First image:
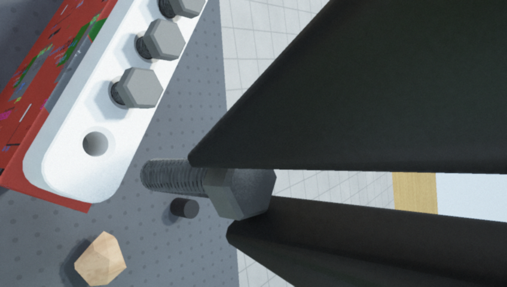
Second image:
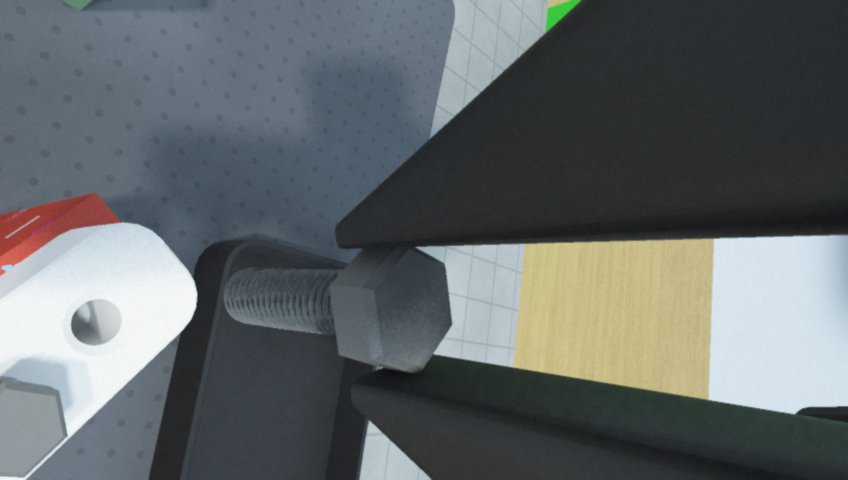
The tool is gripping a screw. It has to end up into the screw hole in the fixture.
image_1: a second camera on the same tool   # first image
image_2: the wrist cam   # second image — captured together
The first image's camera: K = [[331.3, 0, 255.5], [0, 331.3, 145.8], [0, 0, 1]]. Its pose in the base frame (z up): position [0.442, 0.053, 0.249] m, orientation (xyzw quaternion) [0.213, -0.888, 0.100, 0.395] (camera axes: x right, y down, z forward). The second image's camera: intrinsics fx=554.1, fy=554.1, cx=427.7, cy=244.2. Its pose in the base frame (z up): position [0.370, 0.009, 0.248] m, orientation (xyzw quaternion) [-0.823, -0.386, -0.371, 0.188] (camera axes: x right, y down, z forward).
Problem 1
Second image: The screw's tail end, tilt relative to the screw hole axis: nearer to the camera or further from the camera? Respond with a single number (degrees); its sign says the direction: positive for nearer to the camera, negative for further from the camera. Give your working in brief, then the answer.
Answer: If it were straight, the screw would be seen about 31° from end-on
It's seen about 31° from end-on
Its tail end leans 31 - 31 = 0°
So: 0
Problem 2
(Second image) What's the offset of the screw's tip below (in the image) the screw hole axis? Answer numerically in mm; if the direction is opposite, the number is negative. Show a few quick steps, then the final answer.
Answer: Tip at (248, 295), screw hole at (100, 322)
Gap along the axis ≈ 39.1 mm
Pushed straight in, it lands at (135, 287)
Its miss has a component of 39.2 px toward the top of the picture
Scale that way ≈ 5.56 px/mm
Offset = 39.2 / 5.56 = 7.1 mm
So: -7.1
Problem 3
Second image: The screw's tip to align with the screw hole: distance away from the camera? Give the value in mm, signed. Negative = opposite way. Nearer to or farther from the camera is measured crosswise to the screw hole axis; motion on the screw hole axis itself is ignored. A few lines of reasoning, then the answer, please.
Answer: The second image: tip at (248, 295), screw hole at (100, 322)
The first image: tip at (154, 174), screw hole at (98, 144)
Let g be the gap along the axis, d the offset away from the second image's camera, and s the offset downward in the second image
s ≈ -7.1 mm
In the second image it looks 16.6 mm out along the axis: 0.33 g + 0.94 d + 0.09 s = 16.6
In the first image it looks 12.0 mm out along the axis: 0.38 g - 0.91 d - 0.15 s = 12.0
Solving: g = 39.5 mm, d = 4.5 mm
So: -4.5
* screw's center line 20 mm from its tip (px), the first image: (209, 178)
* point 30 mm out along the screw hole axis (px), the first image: (146, 142)
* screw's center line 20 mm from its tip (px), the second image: (339, 302)
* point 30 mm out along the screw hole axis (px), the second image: (177, 337)
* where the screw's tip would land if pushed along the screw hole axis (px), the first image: (88, 168)
